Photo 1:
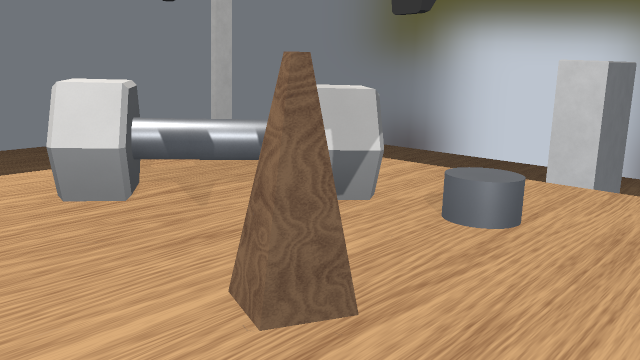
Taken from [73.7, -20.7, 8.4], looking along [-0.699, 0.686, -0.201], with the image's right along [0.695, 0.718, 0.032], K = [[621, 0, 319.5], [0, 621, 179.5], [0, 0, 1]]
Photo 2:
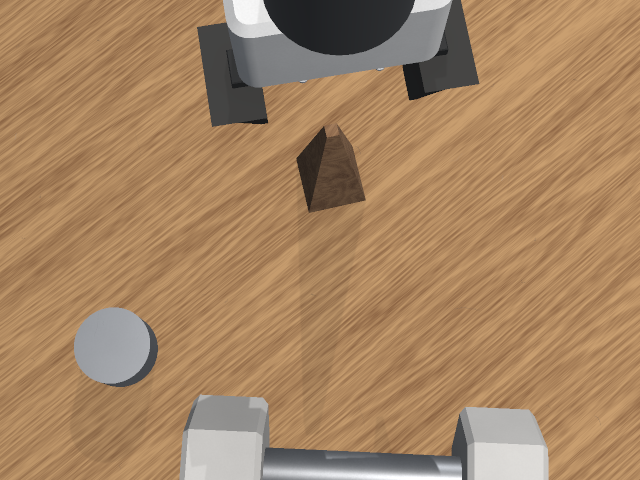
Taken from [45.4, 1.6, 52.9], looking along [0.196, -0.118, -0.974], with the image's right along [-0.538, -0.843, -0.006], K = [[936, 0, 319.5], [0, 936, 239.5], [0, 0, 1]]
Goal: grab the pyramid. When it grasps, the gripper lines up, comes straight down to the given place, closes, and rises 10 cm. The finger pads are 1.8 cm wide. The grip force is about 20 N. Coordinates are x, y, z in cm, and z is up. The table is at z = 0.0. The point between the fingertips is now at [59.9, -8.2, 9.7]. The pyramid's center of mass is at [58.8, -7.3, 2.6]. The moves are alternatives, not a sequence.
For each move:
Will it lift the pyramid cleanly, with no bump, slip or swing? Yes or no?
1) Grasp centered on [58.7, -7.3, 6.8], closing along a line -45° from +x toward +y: Yes
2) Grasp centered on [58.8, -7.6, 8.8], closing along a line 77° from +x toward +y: No
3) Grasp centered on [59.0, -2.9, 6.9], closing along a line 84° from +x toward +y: No
